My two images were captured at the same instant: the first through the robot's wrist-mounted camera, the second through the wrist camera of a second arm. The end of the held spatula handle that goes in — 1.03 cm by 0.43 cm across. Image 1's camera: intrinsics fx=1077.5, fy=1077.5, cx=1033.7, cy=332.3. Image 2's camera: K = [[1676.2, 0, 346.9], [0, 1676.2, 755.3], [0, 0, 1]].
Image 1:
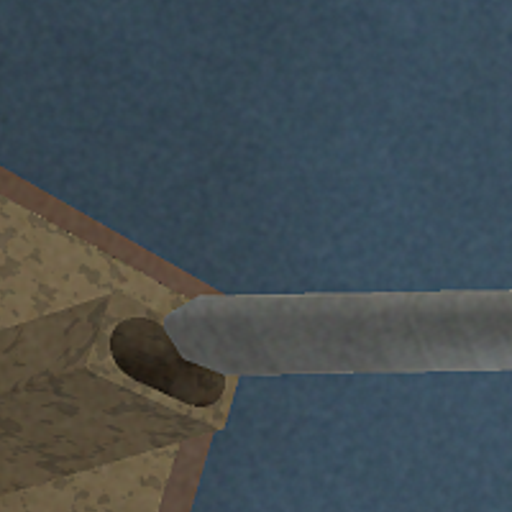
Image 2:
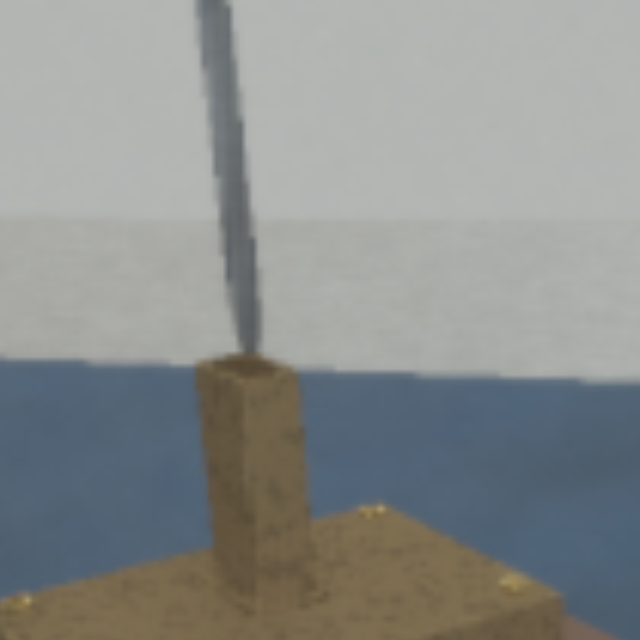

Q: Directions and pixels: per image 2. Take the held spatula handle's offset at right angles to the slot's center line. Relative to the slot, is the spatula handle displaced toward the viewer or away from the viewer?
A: Away from the viewer
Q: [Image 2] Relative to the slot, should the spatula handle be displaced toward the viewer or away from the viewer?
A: Toward the viewer
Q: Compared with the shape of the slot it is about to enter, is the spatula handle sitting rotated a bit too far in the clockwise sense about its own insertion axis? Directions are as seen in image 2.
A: Yes
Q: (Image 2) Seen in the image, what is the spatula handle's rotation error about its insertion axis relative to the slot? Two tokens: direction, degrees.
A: clockwise 21.4
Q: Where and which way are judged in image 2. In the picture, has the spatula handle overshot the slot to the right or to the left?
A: It has overshot to the right.
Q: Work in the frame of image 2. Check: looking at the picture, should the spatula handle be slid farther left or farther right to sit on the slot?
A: Farther left
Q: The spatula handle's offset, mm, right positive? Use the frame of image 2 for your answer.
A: 1 mm
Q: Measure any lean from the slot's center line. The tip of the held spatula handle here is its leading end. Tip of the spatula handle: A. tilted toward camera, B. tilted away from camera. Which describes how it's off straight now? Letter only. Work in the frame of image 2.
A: B
